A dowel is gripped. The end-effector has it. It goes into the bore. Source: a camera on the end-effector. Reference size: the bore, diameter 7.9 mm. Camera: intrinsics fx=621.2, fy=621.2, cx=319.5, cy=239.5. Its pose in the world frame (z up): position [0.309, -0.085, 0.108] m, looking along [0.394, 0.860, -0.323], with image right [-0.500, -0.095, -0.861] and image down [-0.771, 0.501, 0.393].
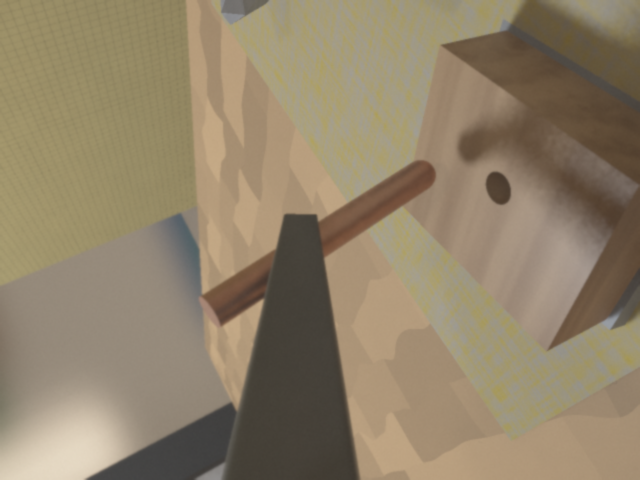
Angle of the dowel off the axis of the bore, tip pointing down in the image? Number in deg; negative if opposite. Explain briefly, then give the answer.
Tip at (430, 168)
50 mm back along its center line: (260, 279)
If it were straight, that would be at (237, 231)
The difference has a component of 52.8 px down in the image
At about 4.91 px/mm, that's 52.8 / 4.91 = 10.8 mm
Its rear end leans asin(10.8 / 50) = 12° that way, so its tip points up in the image
So: -12
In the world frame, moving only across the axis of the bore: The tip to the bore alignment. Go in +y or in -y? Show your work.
Move down in the image ≈ 9.3 mm, along [-0.88, 0.46, 0.09]
Move away from the camera ≈ -11.3 mm, along [0.47, 0.88, 0.10]
y: 9.3 × 0.46 + -11.3 × 0.88 = -5.7 mm
So: -y
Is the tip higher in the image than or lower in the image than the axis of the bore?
Higher
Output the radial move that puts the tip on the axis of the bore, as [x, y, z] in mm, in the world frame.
[-13.5, -5.6, -0.3]
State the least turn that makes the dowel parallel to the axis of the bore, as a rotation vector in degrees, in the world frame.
[6, 11, 1]
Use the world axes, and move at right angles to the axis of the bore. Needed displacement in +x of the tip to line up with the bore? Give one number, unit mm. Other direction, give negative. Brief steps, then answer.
Move down in the image ≈ 9.3 mm, along [-0.88, 0.46, 0.09]
Move away from the camera ≈ -11.3 mm, along [0.47, 0.88, 0.10]
x: 9.3 × -0.88 + -11.3 × 0.47 = -13.5 mm
So: -13.5
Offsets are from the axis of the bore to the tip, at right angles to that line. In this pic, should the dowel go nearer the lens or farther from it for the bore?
Nearer
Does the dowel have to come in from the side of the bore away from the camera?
Yes
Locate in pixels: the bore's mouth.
(498, 188)
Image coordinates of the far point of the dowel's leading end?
(426, 170)
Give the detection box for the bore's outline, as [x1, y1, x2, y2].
[485, 171, 511, 204]
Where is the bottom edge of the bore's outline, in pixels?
(503, 204)
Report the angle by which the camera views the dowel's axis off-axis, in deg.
54°
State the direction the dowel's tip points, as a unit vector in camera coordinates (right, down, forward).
[0.77, -0.50, 0.40]
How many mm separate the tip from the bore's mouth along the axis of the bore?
7.4 mm
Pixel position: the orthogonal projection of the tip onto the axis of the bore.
(473, 197)
